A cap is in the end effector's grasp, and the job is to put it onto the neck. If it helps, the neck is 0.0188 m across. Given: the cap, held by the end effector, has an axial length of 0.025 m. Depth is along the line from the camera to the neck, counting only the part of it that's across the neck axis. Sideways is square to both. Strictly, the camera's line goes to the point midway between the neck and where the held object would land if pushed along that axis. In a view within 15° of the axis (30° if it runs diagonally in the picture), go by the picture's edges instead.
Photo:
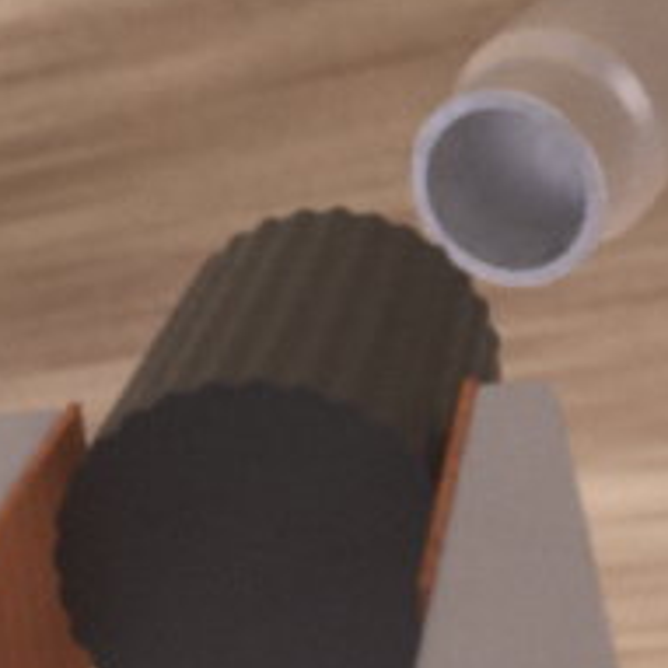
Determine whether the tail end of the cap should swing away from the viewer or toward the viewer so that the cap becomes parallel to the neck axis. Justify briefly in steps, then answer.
Leading end at (336, 362)
20 mm back along its center line: (275, 523)
If it were straight, that would be at (182, 523)
The difference has a component of 55.1 px toward the viewer
At about 12.84 px/mm, that's 55.1 / 12.84 = 4.3 mm
Its tail end leans asin(4.3 / 20) = 12° that way, so its leading end points away from the viewer
Answer: Away
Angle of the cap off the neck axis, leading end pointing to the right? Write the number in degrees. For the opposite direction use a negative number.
-11
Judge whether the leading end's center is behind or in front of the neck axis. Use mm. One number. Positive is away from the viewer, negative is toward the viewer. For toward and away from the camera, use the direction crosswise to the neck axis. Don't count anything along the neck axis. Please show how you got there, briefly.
Leading end at (336, 362), neck at (504, 190)
Gap along the axis ≈ 32.1 mm
Pushed straight on, it lands at (504, 187)
Its miss has a component of 2.4 px toward the viewer
Scale that way ≈ 9.75 px/mm
Offset = 2.4 / 9.75 = 0.2 mm
Answer: -0.2
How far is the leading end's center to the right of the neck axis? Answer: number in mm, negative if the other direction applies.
-0.2
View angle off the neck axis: 32°
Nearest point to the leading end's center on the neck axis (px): (337, 367)
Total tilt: 17°
